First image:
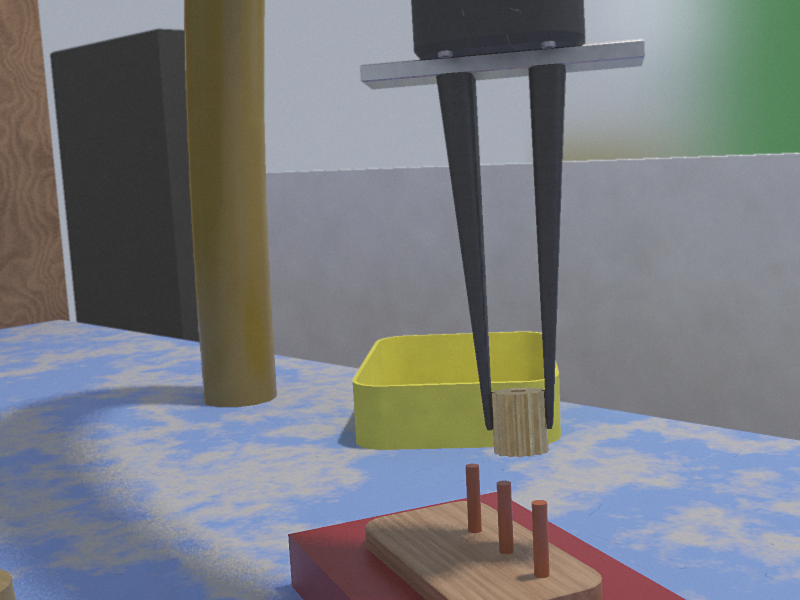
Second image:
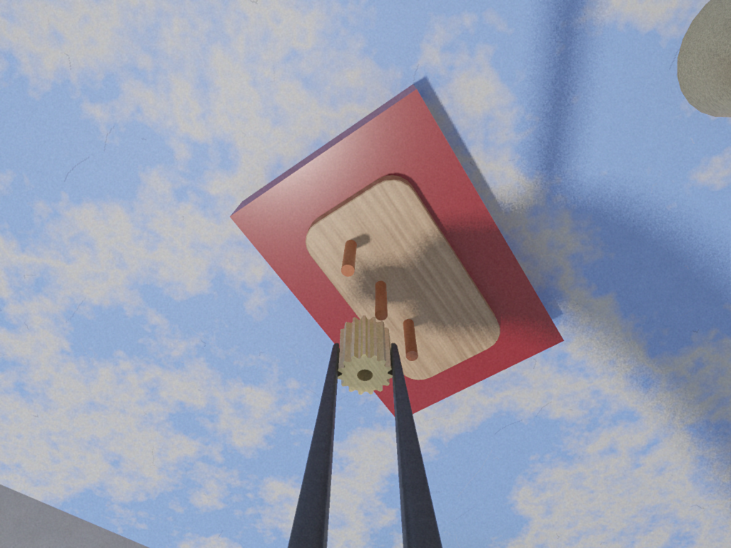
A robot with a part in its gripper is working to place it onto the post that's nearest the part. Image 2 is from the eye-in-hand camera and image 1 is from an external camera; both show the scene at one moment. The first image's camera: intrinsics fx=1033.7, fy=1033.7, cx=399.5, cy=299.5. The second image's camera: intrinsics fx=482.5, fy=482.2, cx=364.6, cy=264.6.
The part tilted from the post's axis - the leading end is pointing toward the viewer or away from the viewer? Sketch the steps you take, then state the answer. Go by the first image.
Leading end at (521, 452)
20 mm back along its center line: (518, 395)
If it were straight, that would be at (519, 396)
The difference has a component of 1.4 px away from the viewer
At about 0.68 px/mm, that's 1.4 / 0.68 = 2.1 mm
Its rear end leans asin(2.1 / 20) = 6° that way, so its leading end points toward the viewer
Answer: toward
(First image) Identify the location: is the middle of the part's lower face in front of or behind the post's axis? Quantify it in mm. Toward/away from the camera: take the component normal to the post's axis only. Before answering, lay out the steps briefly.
The first image: leading end at (521, 452), post at (503, 482)
The second image: leading end at (364, 335), post at (381, 315)
Let g be the gap along the axis, d the offset away from the first image's camera, and s the offset to the right in the first image
s ≈ 6.6 mm
In the first image it looks 10.6 mm out along the axis: 0.95 g + 0.32 d = 10.6
In the second image it looks 7.7 mm out along the axis: 0.52 g + 0.85 d + 0.04 s = 7.7
Solving: g = 10.3 mm, d = 2.4 mm
Answer: behind, 2.4 mm
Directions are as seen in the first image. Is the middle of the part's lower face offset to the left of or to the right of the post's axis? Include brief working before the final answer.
Leading end at (521, 452), post at (503, 482)
Gap along the axis ≈ 10.4 mm
Pushed straight on, it lands at (522, 480)
Its miss has a component of 18.7 px to the right
Scale that way ≈ 2.84 px/mm
Offset = 18.7 / 2.84 = 6.6 mm
Answer: right
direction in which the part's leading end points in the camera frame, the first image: [0.06, 1.00, 0.04]
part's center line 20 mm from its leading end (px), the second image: (364, 371)
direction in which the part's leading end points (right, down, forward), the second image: [0.00, -0.52, 0.85]
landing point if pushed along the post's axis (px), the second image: (365, 321)
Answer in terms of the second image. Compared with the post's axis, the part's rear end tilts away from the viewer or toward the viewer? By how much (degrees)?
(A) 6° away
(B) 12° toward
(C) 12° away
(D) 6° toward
A
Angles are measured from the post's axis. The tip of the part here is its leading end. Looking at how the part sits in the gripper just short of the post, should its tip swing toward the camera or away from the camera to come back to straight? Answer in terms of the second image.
Its tip should swing 6° away from the camera.
